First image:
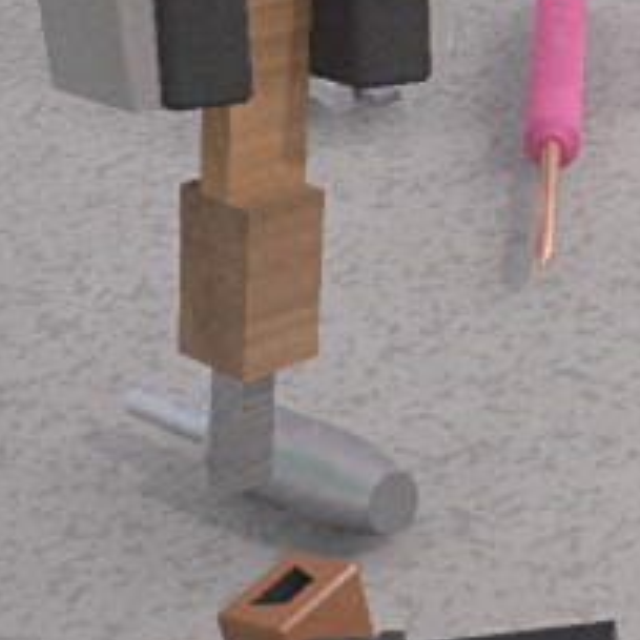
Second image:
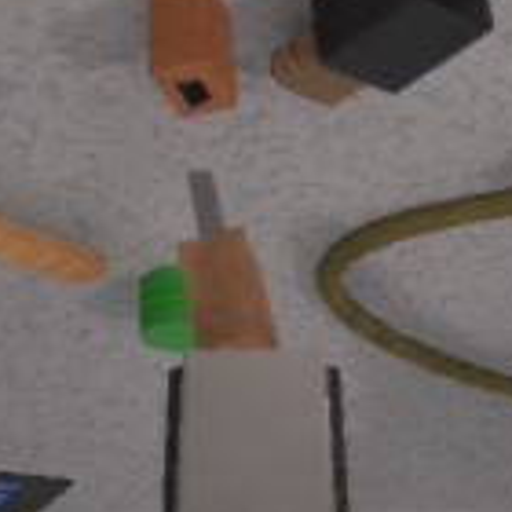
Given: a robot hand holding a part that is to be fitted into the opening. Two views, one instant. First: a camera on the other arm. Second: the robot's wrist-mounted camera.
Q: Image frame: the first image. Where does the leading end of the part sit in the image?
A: (245, 480)
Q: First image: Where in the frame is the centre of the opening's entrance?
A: (286, 588)
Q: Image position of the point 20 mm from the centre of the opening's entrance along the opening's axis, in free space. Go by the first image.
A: (230, 388)
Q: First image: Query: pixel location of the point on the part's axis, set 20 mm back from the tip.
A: (251, 259)
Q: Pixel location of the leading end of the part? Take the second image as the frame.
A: (203, 182)
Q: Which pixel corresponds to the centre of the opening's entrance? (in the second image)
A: (194, 92)
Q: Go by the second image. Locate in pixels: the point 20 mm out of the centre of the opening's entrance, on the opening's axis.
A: (202, 239)
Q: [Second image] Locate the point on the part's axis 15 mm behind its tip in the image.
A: (224, 280)
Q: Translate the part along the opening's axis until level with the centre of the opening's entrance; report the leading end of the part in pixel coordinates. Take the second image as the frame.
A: (199, 97)
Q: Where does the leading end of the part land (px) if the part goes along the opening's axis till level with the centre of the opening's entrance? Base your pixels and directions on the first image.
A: (277, 596)
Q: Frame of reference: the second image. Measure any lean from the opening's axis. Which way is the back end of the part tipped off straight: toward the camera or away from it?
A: The back end is tipped toward the camera.
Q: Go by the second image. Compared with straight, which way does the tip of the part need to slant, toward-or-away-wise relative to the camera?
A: Toward the camera
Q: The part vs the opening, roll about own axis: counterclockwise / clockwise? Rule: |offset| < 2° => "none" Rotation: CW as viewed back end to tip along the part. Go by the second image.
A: clockwise
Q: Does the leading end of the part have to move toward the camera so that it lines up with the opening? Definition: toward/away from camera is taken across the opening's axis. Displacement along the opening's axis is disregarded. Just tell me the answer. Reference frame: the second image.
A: yes
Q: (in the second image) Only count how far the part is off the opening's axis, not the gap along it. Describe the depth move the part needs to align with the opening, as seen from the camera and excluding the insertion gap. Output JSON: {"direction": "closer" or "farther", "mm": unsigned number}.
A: {"direction": "closer", "mm": 1.2}
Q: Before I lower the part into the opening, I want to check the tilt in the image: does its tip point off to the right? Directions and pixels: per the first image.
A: No
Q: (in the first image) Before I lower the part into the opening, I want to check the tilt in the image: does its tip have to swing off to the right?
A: Yes
